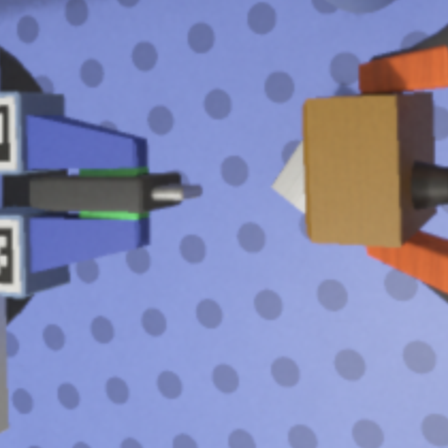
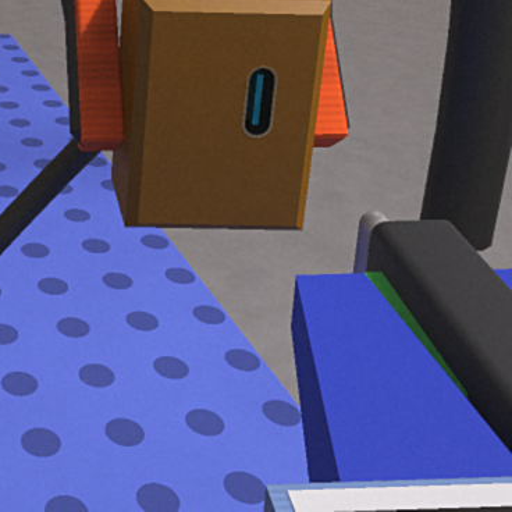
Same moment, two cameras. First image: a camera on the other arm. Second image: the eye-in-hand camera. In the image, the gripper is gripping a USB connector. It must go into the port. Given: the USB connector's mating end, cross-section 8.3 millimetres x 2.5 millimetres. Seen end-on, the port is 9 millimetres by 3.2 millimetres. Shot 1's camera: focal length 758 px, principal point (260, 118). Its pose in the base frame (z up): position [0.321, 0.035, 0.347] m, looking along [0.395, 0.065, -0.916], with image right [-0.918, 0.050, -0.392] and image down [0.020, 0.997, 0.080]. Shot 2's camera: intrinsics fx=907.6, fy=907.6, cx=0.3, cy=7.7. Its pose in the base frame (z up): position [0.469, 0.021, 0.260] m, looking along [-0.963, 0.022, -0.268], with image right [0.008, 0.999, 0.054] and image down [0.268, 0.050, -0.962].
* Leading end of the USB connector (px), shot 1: (192, 192)
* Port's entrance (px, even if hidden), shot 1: (326, 183)
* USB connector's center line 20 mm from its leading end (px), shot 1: (110, 191)
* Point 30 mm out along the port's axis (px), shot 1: (178, 181)
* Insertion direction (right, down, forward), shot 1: [0.92, -0.02, -0.39]
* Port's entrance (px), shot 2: (259, 102)
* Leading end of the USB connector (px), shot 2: (367, 247)
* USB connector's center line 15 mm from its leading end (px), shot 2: (443, 354)
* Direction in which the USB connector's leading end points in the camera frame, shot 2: [-0.02, -0.32, 0.95]
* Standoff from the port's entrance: 28.9 mm
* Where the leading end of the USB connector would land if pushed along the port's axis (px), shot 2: (276, 127)
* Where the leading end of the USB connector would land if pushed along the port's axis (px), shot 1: (332, 195)

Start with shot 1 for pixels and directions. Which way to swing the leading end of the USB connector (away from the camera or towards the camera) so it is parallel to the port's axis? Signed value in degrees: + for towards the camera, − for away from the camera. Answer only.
-3

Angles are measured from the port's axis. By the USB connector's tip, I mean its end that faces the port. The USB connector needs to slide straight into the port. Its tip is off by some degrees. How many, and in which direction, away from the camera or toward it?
3 degrees, toward the camera.

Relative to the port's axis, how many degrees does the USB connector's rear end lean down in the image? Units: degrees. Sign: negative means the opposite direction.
0

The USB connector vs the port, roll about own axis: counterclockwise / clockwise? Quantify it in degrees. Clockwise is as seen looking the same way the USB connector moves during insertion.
Counterclockwise, 3°

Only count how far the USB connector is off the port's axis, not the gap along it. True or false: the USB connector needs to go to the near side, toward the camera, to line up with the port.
True

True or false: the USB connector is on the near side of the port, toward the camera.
False

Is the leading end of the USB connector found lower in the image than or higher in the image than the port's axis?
Lower

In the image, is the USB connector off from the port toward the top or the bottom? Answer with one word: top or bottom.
bottom
